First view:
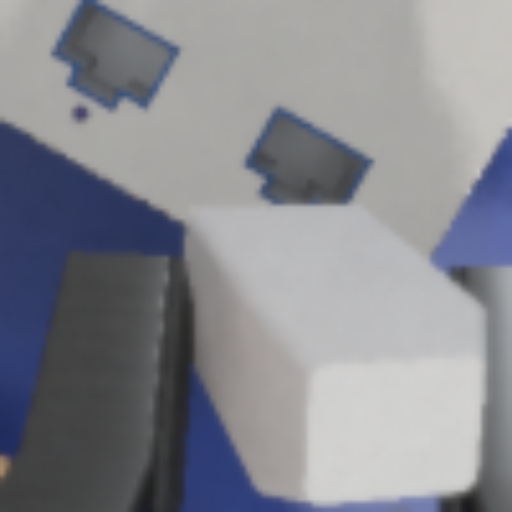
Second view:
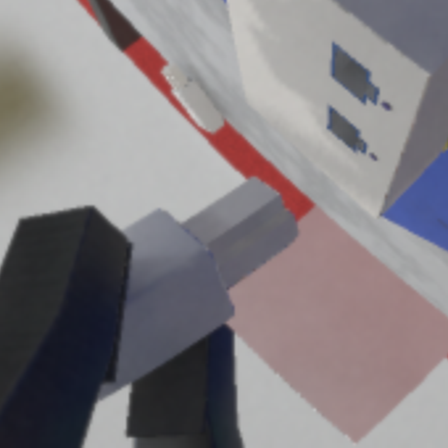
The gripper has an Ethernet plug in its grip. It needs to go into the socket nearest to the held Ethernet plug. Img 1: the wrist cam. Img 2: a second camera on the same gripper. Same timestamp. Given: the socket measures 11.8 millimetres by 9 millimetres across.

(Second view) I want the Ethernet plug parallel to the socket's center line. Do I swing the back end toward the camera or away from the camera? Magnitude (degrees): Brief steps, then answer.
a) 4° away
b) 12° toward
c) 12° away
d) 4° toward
If it were straight, the Ethernet plug would be seen about 82° from end-on
It's seen about 70° from end-on
Its back end leans 82 - 70 = 12° toward the camera, so its tip points away from the camera
So: c
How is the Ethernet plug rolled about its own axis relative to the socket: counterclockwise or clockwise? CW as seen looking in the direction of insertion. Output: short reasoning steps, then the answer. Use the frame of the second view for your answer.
Across its tip, its midline runs from (257, 197) to (293, 221)
Matched to the socket, that would run from (257, 189) to (293, 228)
So it's rolled about 29° counterclockwise
So: counterclockwise
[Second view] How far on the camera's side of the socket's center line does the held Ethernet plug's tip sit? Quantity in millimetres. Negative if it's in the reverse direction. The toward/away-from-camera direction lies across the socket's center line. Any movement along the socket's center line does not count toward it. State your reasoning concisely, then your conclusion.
Tip at (274, 209), socket at (349, 74)
Gap along the axis ≈ 24.3 mm
Pushed straight in, it lands at (379, 110)
Its miss has a component of 4.4 px away from the camera
Scale that way ≈ 2.02 px/mm
Offset = 4.4 / 2.02 = 2.2 mm
So: -2.2
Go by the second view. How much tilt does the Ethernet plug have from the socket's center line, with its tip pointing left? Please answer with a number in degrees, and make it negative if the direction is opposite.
-6
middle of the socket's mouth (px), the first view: (308, 162)
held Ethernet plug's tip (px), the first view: (243, 237)
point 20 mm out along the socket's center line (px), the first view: (312, 189)
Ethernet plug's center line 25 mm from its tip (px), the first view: (302, 312)
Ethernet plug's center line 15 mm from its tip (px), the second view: (198, 261)
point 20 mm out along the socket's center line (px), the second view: (262, 154)
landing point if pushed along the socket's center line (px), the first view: (248, 198)
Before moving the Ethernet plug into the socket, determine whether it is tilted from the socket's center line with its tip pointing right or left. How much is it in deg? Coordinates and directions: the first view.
13° left
